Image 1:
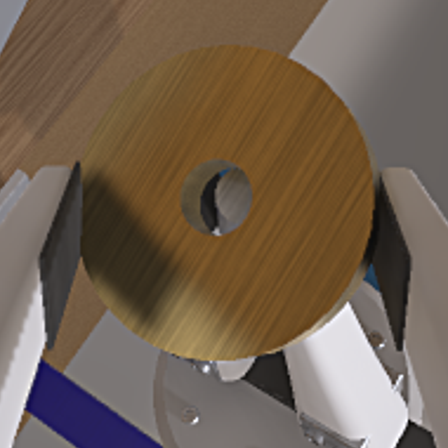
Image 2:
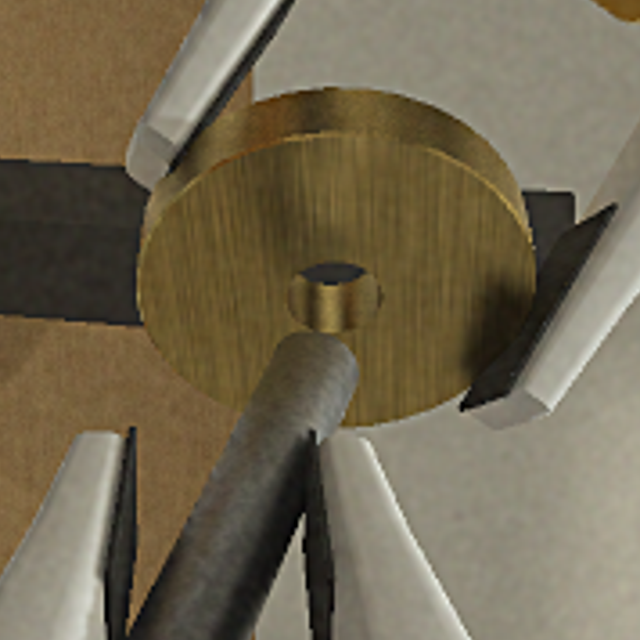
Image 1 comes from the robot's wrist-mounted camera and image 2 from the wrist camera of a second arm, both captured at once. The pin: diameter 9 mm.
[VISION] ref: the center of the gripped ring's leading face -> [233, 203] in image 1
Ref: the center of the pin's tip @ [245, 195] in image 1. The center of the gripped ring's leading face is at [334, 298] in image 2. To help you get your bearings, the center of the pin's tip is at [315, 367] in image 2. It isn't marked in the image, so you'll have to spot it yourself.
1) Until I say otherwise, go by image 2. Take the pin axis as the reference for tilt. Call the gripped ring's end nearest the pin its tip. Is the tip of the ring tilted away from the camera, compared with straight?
Yes
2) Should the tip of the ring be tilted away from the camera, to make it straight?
No
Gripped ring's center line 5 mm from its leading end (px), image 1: [222, 199]
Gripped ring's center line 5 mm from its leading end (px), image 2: [333, 266]
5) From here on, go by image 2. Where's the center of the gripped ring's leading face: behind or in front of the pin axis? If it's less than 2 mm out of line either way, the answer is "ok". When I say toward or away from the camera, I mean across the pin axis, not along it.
In front
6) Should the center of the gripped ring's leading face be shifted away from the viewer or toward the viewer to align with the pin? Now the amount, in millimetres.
3 mm away
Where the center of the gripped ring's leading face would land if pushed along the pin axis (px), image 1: [233, 210]
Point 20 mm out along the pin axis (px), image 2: [362, 266]
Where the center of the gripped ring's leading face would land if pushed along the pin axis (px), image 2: [312, 343]
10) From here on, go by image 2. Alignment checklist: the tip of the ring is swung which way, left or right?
right
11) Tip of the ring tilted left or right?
Right
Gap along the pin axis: 9 mm
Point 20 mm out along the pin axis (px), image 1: [248, 175]
